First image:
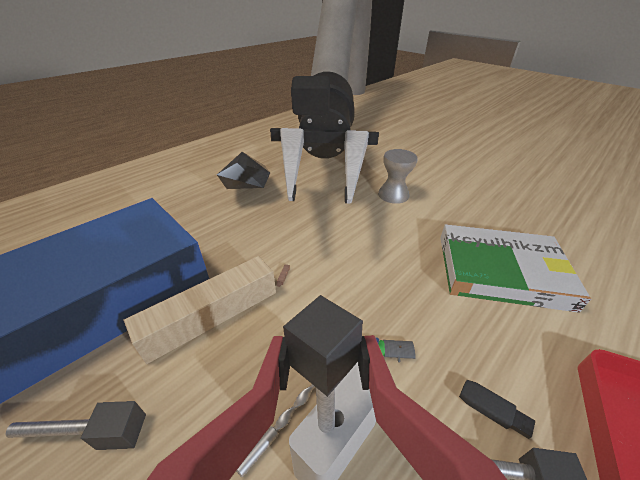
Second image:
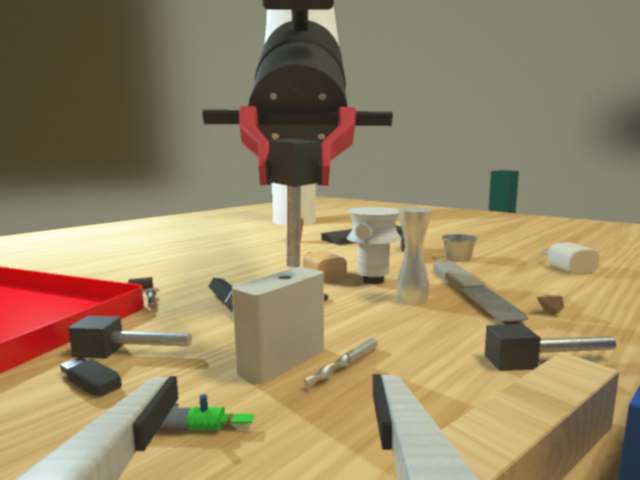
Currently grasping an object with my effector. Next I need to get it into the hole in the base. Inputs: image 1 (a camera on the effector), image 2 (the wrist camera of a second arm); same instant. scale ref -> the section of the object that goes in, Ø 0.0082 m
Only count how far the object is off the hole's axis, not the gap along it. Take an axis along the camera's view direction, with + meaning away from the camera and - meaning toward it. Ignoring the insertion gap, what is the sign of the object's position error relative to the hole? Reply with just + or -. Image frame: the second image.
+
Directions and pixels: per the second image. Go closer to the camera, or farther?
Closer.
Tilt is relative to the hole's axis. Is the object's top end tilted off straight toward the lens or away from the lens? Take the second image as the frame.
Toward the lens, 5 degrees.
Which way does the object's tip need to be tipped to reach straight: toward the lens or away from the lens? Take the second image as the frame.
Toward the lens, by 5°.
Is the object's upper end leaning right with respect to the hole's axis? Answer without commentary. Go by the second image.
yes
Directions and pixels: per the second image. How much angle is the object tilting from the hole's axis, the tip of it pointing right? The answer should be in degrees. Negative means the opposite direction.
-2
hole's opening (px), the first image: [335, 418]
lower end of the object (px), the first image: [326, 423]
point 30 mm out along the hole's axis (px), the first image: [338, 391]
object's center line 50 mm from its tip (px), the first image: [324, 362]
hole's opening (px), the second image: [284, 277]
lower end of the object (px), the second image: [293, 265]
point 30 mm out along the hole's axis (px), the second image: [283, 228]
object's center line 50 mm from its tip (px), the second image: [294, 183]
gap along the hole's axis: 6.2 mm
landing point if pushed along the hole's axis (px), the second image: [293, 275]
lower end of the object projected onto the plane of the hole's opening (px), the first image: [326, 428]
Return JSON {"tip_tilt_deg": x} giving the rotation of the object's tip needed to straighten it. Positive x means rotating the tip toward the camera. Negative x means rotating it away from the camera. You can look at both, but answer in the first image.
{"tip_tilt_deg": -5}
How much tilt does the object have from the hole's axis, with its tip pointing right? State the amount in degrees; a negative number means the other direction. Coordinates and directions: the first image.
3
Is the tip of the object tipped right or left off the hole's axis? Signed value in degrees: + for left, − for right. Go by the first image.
-3
